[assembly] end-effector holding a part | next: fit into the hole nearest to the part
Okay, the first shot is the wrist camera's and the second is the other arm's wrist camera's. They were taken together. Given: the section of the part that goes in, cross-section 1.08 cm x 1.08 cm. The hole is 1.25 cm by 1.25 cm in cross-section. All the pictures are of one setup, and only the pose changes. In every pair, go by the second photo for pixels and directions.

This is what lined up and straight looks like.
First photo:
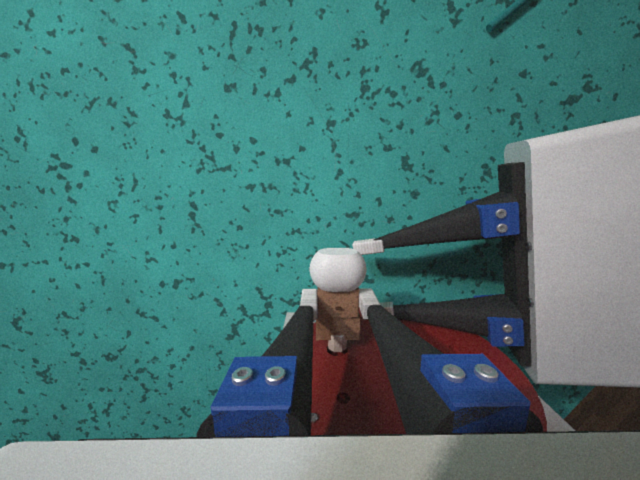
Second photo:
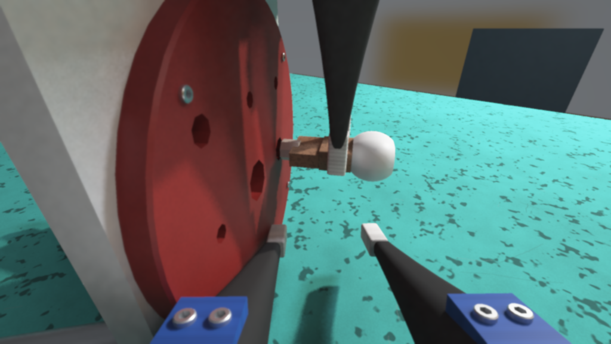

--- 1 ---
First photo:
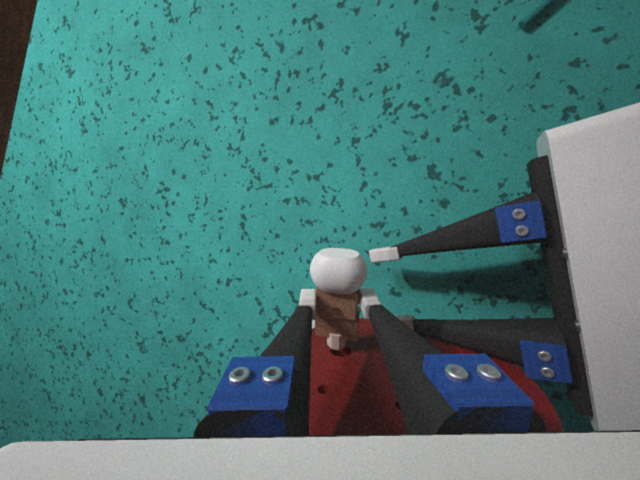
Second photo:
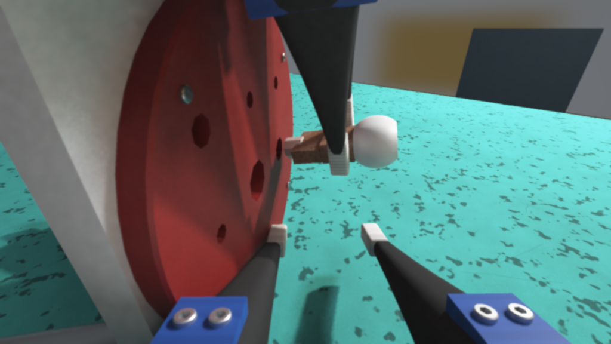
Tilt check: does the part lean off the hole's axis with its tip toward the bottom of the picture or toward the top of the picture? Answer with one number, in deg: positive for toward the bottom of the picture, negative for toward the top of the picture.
8

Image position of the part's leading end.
[287, 148]

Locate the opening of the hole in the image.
[279, 149]

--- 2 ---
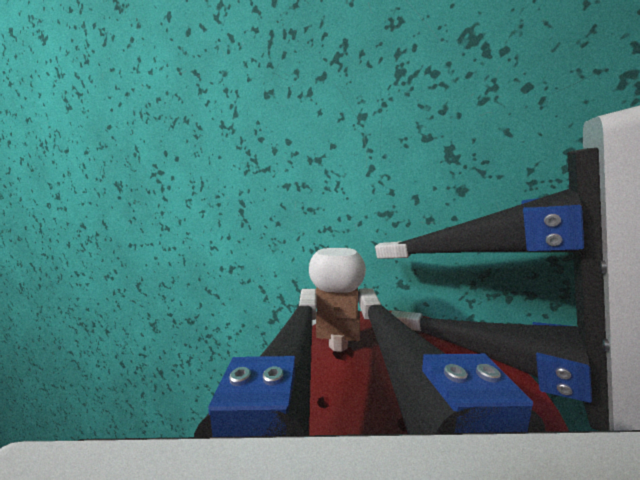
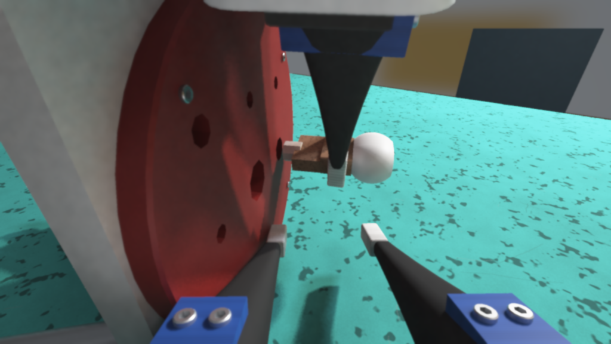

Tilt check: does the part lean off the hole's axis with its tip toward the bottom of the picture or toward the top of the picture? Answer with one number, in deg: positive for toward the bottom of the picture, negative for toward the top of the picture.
0

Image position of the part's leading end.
[284, 150]

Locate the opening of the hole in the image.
[279, 149]

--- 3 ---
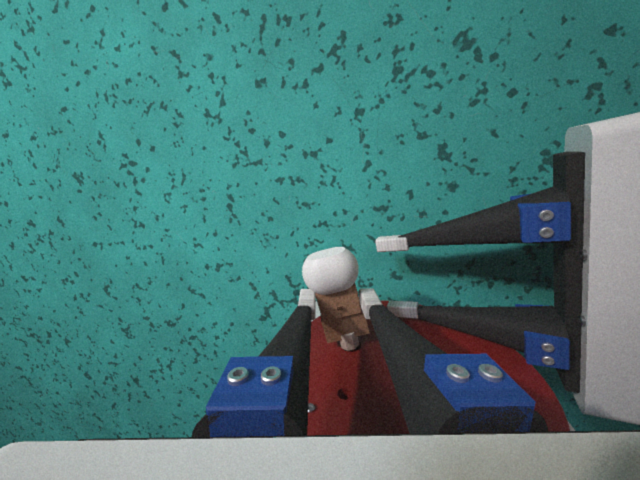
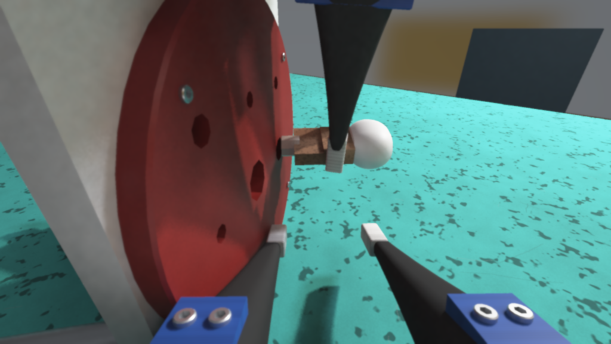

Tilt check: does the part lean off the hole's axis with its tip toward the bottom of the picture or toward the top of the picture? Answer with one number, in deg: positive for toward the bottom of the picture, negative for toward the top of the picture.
6

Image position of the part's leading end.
[281, 146]

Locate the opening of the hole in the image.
[279, 149]

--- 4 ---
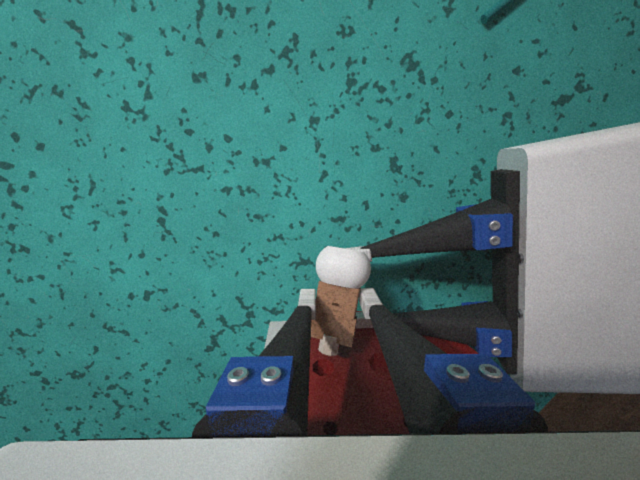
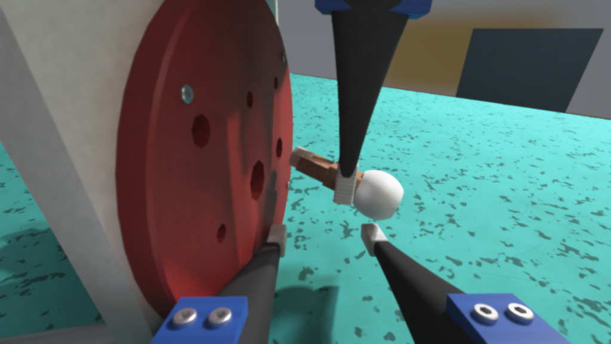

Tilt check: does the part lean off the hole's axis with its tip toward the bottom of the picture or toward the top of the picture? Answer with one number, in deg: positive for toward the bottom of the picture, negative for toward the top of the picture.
-20

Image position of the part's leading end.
[293, 155]

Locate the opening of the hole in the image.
[279, 149]

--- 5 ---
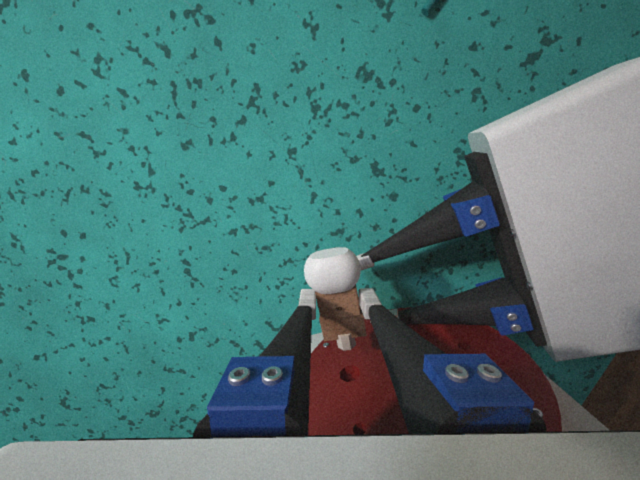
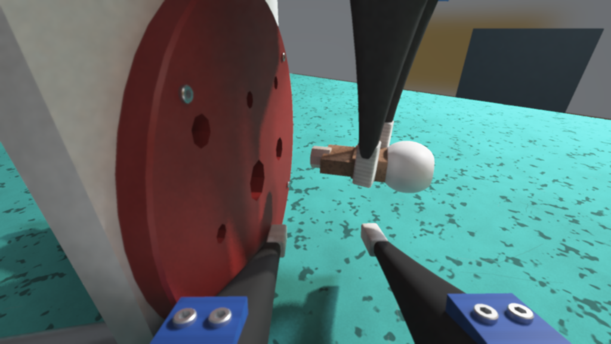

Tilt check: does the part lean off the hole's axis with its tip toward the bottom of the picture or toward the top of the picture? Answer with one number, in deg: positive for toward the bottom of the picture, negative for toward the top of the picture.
-2

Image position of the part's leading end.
[312, 156]

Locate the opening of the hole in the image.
[279, 149]
